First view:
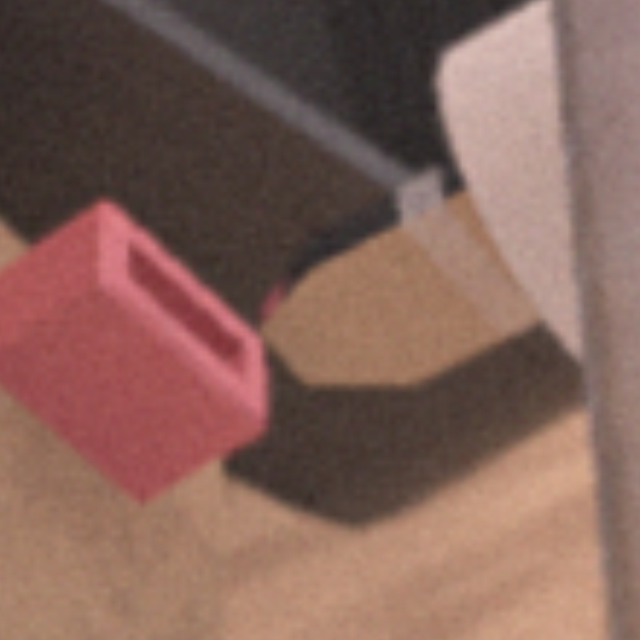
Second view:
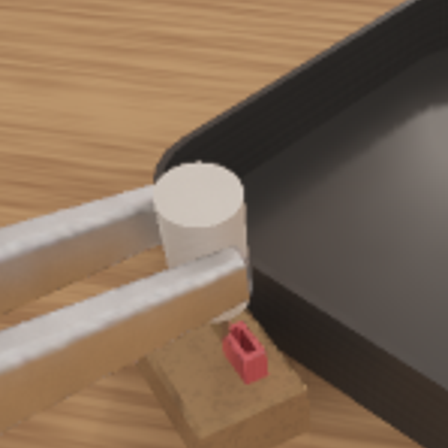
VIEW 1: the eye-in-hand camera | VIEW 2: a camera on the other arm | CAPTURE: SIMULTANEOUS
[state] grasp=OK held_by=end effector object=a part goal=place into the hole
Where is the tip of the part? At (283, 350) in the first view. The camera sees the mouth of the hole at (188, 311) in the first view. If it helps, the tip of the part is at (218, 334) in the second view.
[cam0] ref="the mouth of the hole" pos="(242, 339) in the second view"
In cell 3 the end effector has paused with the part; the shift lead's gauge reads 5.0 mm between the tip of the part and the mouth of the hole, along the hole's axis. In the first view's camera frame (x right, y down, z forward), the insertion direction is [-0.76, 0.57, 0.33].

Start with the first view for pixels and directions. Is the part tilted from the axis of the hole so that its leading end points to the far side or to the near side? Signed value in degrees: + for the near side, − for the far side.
1
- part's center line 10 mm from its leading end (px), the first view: (475, 252)
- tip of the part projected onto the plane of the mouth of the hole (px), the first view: (196, 404)
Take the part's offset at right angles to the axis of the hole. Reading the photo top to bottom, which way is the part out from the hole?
Toward the bottom
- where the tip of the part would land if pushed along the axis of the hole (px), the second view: (221, 350)
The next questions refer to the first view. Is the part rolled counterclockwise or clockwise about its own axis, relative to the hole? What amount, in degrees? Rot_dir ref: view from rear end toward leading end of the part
1° counterclockwise
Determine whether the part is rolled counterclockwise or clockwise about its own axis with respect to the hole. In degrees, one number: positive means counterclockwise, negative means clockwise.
1
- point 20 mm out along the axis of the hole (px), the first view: (536, 89)
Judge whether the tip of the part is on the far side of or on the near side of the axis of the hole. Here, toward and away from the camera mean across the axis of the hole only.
near side
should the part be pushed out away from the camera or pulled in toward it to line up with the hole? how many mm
pushed out away from the camera, 4.2 mm
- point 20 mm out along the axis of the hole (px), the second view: (234, 272)
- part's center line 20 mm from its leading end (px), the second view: (209, 270)
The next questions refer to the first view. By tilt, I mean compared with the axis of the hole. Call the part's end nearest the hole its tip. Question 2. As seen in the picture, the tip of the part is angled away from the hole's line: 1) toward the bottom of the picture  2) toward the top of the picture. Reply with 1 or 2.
2
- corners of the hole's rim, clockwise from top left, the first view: (128, 237), (247, 344), (248, 386), (127, 277)
